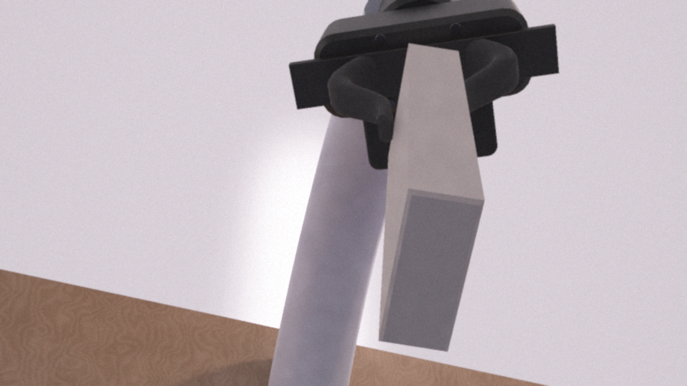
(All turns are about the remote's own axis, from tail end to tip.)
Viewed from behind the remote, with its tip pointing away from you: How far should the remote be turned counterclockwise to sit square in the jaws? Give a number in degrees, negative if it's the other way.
-17.7
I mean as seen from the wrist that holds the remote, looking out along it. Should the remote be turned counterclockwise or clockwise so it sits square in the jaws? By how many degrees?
17.7° clockwise
